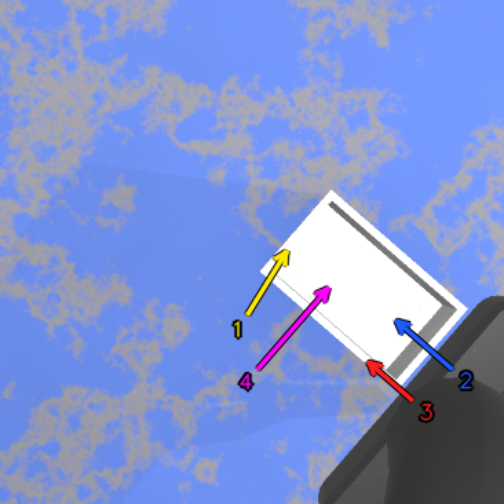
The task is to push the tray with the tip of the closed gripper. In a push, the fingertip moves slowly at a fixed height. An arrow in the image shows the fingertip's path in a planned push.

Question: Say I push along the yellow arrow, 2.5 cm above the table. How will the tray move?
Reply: It slides, and turns clockwise by about 25° (seen from above).
